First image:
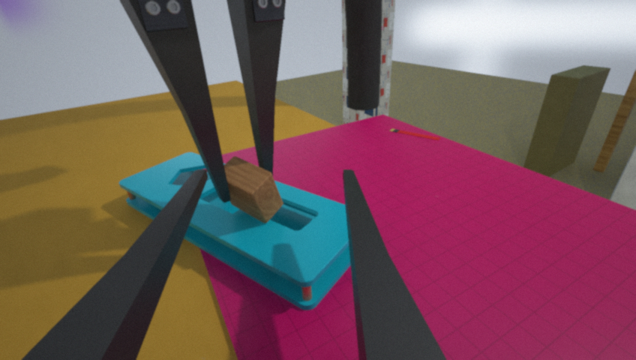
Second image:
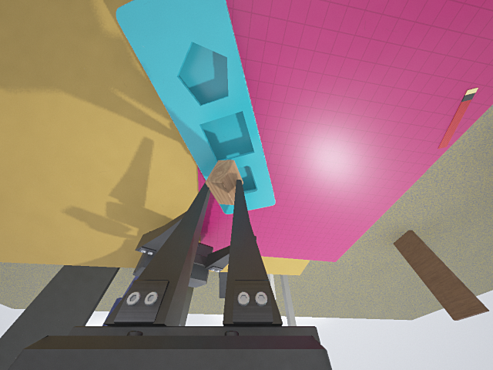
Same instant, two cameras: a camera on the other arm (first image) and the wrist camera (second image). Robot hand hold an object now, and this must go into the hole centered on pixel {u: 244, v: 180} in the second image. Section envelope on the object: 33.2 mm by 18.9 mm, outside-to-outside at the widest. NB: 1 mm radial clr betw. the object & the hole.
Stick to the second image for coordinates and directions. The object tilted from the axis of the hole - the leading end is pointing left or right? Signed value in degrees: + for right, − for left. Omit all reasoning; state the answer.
15
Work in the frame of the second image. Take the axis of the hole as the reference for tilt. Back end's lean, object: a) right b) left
b
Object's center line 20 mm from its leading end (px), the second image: (224, 186)
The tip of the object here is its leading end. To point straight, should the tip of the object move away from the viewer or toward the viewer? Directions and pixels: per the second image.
away
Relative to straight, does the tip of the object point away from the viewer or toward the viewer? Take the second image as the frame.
toward
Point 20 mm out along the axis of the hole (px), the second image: (243, 192)
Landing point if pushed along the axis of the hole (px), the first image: (258, 210)
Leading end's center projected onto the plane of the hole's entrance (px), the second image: (231, 169)
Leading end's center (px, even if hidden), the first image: (257, 203)
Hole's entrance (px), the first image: (287, 212)
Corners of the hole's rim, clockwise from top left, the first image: (257, 212), (278, 198), (317, 213), (297, 230)
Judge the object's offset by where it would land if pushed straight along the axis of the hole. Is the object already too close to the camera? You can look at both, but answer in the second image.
Yes
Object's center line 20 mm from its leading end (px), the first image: (247, 184)
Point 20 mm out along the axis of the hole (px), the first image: (284, 187)
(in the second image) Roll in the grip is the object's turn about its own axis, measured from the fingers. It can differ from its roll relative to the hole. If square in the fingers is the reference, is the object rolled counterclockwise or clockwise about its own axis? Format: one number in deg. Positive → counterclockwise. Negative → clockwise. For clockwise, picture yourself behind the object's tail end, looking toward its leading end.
16
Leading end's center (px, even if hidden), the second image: (231, 172)
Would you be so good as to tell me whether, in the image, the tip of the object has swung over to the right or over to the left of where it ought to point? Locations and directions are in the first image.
It has swung 10° over to the right.
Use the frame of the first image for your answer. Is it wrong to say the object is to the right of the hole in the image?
Yes
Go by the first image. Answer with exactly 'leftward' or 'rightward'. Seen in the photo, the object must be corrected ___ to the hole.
rightward
